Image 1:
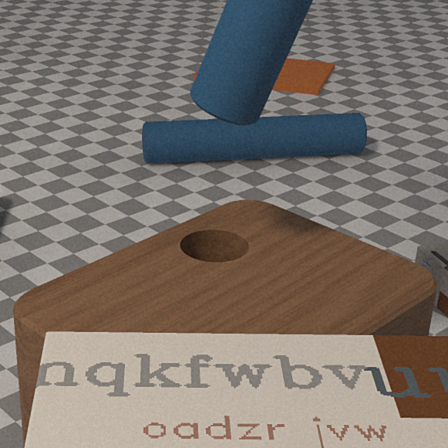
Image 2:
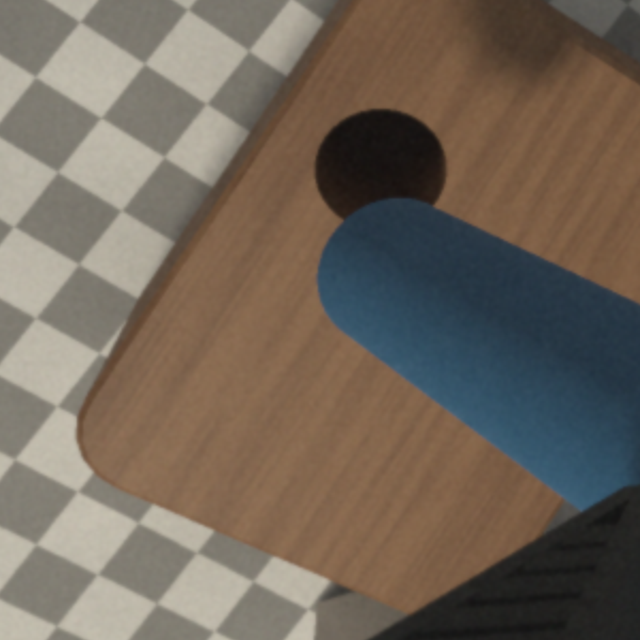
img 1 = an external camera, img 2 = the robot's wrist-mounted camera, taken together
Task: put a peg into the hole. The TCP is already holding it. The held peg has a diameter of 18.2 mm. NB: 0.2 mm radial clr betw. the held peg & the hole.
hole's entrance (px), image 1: (214, 245)
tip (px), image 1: (223, 108)
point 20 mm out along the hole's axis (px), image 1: (217, 177)
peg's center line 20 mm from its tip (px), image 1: (255, 33)
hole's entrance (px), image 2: (381, 170)
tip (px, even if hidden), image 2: (391, 269)
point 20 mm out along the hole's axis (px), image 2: (381, 203)
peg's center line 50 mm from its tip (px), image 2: (580, 383)
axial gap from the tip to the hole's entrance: 39.9 mm
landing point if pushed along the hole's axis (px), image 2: (390, 191)
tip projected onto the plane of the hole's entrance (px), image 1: (216, 251)
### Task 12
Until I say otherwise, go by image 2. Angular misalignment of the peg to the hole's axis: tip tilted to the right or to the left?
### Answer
left
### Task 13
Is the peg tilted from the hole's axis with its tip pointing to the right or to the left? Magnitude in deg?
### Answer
left, 20 deg
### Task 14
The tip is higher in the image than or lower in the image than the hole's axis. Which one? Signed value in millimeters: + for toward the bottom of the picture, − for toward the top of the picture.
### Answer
3.4
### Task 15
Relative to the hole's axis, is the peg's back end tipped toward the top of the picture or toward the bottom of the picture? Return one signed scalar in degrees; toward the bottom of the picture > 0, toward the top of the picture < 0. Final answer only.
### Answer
-2
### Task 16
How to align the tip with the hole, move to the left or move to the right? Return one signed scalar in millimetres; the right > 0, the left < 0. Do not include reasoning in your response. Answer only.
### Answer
-1.0
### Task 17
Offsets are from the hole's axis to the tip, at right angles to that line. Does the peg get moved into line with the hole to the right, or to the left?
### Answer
left
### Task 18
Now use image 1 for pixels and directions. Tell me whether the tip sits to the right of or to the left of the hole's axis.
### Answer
right
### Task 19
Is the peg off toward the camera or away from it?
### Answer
toward
